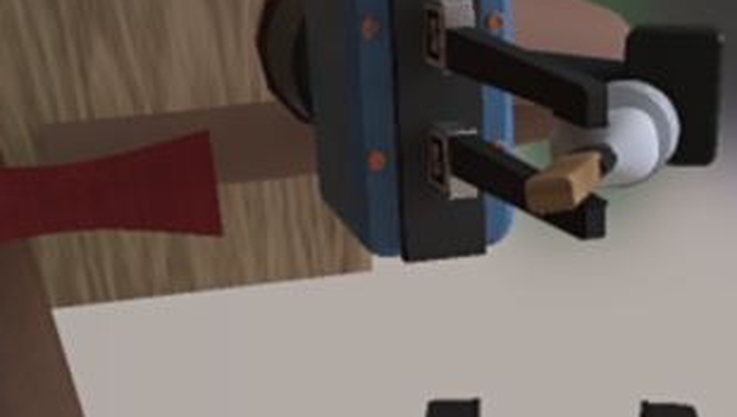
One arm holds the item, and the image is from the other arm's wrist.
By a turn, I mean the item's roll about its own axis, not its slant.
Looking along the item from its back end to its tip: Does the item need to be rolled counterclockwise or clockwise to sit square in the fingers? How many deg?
10° counterclockwise
